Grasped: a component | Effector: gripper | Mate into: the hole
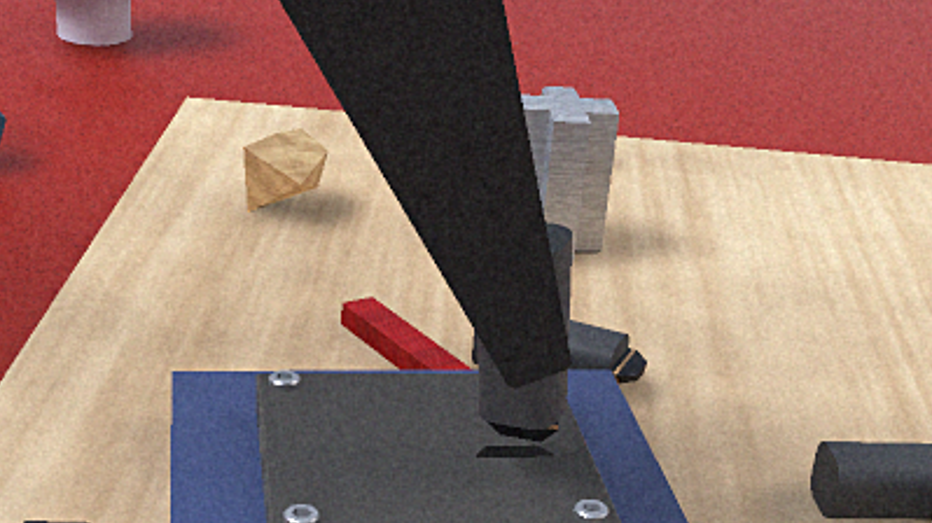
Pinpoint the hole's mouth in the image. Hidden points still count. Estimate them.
[513, 451]
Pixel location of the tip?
[522, 435]
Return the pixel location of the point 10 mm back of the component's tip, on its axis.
[522, 389]
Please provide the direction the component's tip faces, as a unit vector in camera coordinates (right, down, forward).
[0.00, 0.83, 0.55]
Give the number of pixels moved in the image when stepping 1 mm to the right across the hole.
5.2
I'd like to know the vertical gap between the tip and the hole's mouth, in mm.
7.3 mm
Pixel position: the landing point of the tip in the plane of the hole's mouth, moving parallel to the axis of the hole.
[518, 469]
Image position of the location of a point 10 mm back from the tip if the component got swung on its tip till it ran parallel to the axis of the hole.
[527, 388]
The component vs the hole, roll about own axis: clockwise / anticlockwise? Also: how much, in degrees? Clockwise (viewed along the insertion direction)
Clockwise, 29°
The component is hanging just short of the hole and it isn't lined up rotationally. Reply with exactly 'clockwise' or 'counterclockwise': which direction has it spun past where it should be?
clockwise
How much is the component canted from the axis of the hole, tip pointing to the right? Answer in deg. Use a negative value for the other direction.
5
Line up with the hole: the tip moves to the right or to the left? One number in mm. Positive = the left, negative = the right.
1.3
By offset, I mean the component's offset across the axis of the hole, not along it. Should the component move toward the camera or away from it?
away
